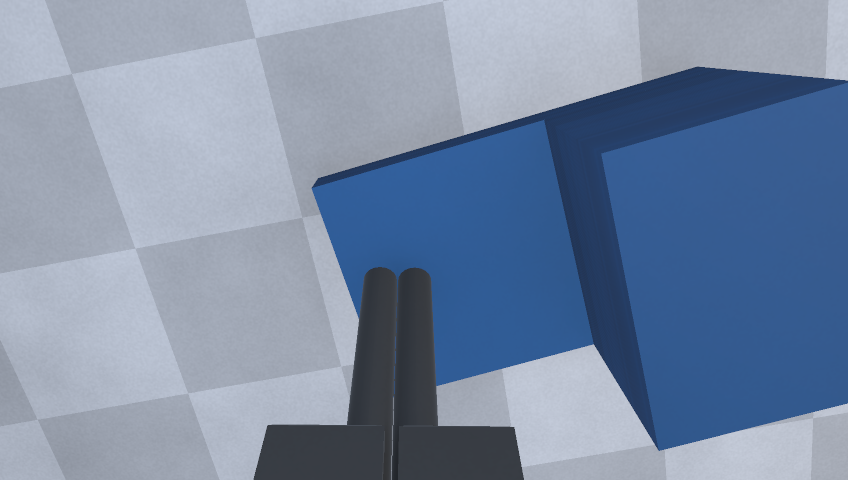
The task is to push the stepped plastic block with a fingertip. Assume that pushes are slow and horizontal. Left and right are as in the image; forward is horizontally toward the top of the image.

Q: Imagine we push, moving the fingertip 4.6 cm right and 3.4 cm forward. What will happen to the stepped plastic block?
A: It slides, and turns clockwise by about 10° (seen from above).
